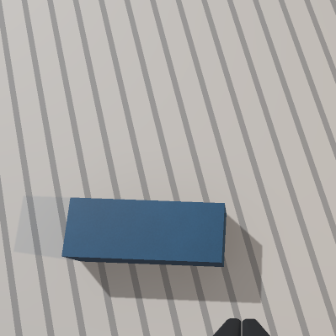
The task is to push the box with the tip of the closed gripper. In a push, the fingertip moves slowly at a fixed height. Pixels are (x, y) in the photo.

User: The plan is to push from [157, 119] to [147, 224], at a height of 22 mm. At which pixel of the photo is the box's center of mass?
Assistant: [149, 233]

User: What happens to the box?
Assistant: It slides along with almost no turn.
